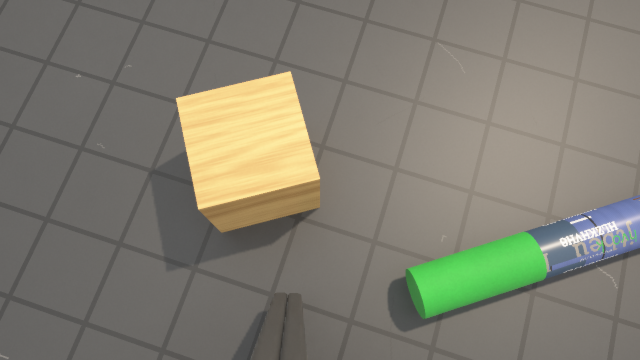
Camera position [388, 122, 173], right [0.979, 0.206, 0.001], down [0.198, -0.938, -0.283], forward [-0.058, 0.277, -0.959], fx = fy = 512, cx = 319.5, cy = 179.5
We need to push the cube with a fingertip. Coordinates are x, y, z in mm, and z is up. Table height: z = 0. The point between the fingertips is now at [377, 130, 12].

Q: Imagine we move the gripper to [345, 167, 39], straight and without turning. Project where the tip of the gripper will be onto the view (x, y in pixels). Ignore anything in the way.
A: [200, 134]

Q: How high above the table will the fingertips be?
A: 39 mm

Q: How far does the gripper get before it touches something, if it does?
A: About 31 mm

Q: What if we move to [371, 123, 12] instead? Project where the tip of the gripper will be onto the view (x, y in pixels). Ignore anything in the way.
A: [266, 316]

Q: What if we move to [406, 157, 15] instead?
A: [397, 230]
